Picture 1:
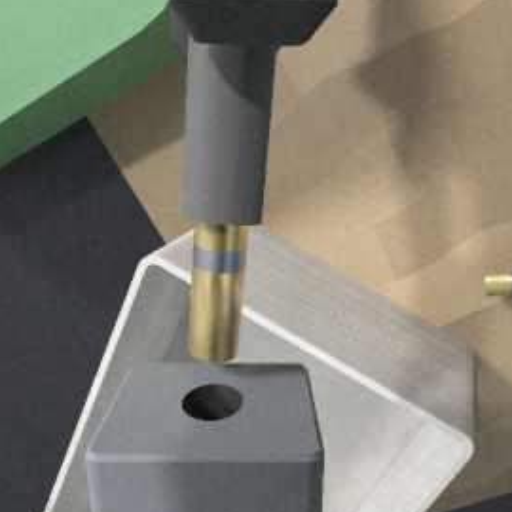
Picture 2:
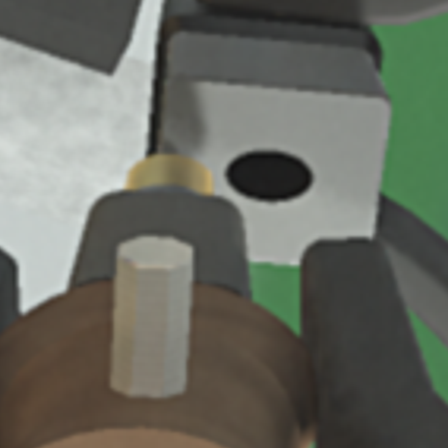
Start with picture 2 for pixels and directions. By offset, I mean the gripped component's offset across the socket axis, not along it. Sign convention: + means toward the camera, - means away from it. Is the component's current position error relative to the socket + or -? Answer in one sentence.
The error is +.

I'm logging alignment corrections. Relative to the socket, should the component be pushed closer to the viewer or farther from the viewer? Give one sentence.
It should be pushed farther from the viewer.

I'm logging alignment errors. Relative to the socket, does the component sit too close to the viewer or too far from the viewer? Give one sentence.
It sits too close to the viewer.

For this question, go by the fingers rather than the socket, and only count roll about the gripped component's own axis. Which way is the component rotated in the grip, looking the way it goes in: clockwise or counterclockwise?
clockwise

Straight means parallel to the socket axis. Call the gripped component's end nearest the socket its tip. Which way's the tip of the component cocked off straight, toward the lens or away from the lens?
Away

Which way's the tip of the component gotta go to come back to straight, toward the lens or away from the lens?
Toward

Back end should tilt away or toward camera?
away

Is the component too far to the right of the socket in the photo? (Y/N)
N

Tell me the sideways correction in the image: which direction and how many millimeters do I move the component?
Right, 9 mm
